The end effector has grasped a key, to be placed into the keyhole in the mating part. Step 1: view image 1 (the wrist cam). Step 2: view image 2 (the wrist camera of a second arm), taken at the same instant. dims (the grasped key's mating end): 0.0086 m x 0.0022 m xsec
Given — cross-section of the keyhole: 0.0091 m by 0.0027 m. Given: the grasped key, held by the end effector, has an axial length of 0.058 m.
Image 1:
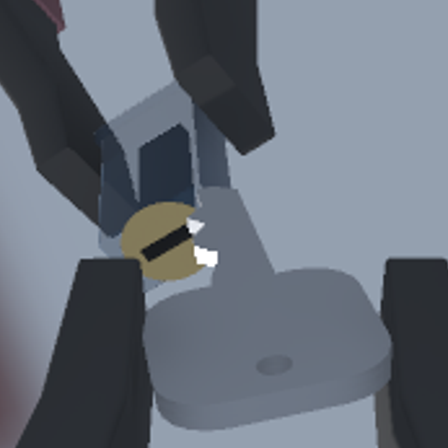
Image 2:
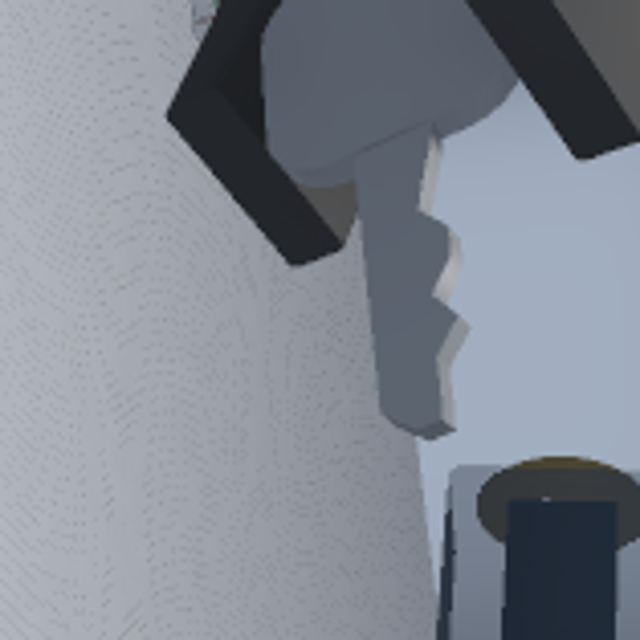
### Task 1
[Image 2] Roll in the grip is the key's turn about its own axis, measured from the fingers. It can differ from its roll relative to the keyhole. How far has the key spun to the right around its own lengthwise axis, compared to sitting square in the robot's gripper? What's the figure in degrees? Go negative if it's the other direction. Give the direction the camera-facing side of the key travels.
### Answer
7
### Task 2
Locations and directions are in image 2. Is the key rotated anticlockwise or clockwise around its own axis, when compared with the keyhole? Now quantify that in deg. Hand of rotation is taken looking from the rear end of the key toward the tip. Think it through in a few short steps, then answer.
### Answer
Across its tip, its midline runs from (422, 436) to (449, 425)
Matched to the keyhole, that would run from (420, 432) to (451, 428)
So it's rolled about 26° clockwise
Answer: Clockwise, 26°
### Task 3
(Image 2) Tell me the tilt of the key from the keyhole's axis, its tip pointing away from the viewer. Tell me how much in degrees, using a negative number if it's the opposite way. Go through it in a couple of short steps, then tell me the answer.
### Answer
Tip at (435, 430)
50 mm back along its center line: (383, 15)
If it were straight, that would be at (472, 46)
The difference has a component of 32.7 px toward the viewer
At about 7.71 px/mm, that's 32.7 / 7.71 = 4.2 mm
Its rear end leans asin(4.2 / 50) = 5° that way, so its tip points away from the viewer
Answer: 5
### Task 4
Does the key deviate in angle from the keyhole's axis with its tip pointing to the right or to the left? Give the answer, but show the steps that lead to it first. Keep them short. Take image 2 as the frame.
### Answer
Tip at (435, 430)
50 mm back along its center line: (383, 15)
If it were straight, that would be at (472, 46)
The difference has a component of 88.7 px to the left
At about 10.21 px/mm, that's 88.7 / 10.21 = 8.7 mm
Its rear end leans asin(8.7 / 50) = 10° that way, so its tip points to the right
Answer: Right
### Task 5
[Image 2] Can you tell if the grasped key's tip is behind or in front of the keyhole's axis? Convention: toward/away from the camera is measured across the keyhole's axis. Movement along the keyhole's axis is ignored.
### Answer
In front
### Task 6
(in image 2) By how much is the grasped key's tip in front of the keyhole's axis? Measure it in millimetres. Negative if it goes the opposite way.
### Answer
5.1
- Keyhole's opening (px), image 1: (168, 242)
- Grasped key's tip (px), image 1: (206, 194)
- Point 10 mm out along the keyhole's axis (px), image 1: (170, 280)
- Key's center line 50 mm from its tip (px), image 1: (270, 363)
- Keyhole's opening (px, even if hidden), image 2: (563, 510)
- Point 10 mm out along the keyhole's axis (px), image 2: (566, 418)
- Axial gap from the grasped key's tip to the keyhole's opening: 3.7 mm
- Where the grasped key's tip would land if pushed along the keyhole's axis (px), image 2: (432, 465)
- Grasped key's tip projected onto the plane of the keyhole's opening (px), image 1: (205, 181)
